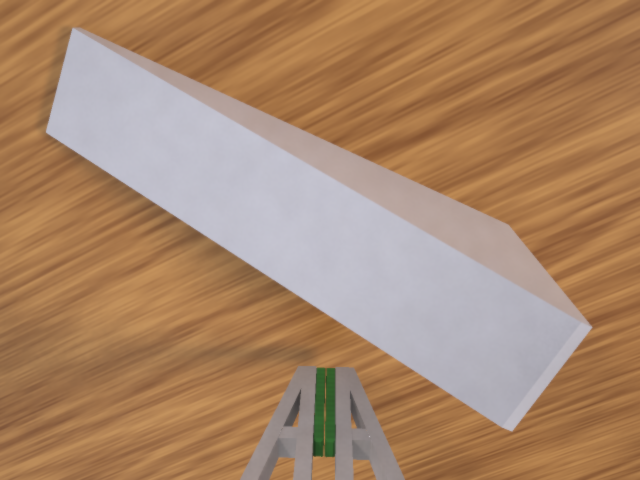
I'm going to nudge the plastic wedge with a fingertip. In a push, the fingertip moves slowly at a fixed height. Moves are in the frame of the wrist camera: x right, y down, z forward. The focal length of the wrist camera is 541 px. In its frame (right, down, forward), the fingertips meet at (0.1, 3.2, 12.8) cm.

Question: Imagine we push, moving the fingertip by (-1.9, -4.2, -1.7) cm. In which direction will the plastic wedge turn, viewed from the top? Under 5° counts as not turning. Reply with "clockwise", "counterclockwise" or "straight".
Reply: clockwise

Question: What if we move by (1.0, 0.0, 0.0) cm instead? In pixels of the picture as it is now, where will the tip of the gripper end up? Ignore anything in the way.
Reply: (368, 376)
